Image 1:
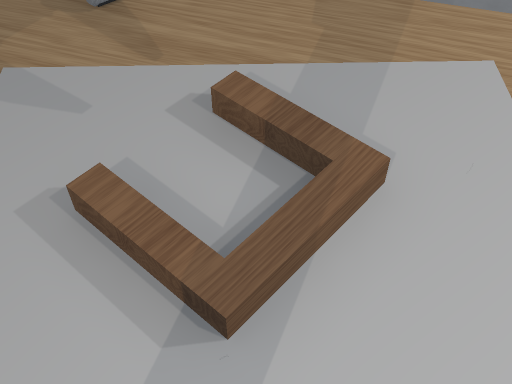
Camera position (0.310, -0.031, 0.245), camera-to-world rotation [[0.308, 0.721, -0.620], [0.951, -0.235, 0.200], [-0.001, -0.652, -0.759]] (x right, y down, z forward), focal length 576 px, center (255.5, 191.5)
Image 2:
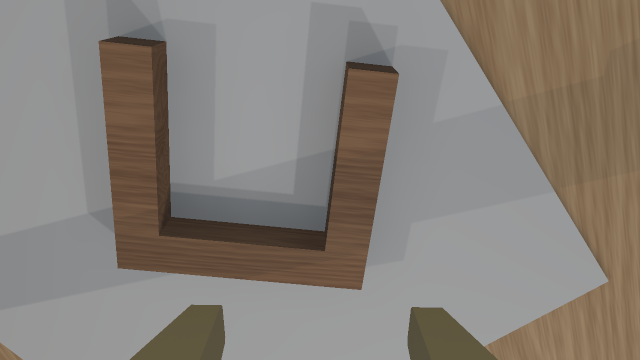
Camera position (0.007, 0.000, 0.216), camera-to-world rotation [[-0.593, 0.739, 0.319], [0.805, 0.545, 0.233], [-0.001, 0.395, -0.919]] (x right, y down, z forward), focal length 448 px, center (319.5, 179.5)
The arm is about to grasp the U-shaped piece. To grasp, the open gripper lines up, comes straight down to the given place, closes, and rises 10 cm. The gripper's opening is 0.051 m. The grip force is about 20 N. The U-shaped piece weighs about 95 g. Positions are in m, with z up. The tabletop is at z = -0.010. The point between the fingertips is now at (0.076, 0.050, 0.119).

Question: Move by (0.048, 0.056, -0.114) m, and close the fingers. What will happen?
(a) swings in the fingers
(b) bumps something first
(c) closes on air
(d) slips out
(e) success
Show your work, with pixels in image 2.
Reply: Open fingertips: (303, 285) and (393, 286)
Their height above the table: 0.015 m
Way in: a finger hits the U-shaped piece at (303, 284).
Answer: b
